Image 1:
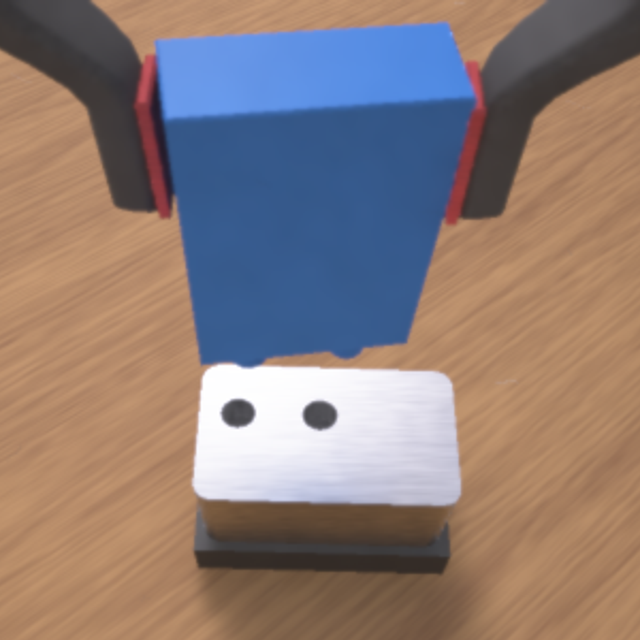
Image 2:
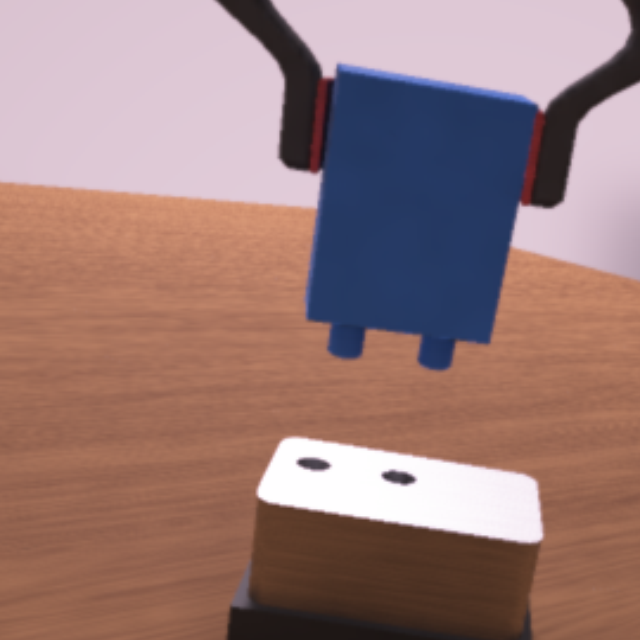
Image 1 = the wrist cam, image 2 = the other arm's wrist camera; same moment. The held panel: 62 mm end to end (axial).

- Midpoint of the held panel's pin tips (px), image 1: (297, 350)
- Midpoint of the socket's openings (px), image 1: (279, 414)
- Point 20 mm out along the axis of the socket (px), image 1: (278, 366)
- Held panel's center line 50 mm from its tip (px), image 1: (309, 147)
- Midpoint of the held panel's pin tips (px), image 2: (389, 359)
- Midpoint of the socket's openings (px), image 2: (356, 470)
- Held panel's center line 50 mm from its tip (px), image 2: (426, 142)
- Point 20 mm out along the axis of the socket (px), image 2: (366, 394)
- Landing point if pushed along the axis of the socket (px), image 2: (372, 479)
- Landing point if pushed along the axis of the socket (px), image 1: (295, 426)
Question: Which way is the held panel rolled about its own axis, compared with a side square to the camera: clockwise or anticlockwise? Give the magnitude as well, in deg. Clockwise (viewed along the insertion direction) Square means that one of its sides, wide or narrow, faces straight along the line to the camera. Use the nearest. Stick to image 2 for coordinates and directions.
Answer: Anticlockwise, 8 degrees
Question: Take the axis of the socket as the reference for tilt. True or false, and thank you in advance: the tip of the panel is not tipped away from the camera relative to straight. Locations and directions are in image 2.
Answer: False
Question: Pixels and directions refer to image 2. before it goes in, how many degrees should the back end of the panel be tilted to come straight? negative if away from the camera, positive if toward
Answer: -2°
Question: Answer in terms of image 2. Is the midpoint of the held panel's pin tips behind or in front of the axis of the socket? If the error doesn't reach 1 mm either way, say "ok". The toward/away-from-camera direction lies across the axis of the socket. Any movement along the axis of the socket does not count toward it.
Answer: In front
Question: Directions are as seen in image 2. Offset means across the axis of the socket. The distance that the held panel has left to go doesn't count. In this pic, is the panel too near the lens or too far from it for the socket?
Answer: Too near
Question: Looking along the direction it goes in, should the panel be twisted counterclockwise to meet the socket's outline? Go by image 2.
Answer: No.
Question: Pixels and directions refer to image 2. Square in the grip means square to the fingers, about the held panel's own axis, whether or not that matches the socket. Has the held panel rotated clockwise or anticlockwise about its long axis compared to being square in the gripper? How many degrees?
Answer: Anticlockwise, 10 degrees
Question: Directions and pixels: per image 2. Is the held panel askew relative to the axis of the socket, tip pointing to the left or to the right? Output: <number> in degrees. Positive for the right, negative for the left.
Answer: -1
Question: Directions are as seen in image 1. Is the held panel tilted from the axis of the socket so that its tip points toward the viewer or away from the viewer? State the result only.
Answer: Away
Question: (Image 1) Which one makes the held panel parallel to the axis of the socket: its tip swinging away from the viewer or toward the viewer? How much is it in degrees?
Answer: Toward, 2 degrees
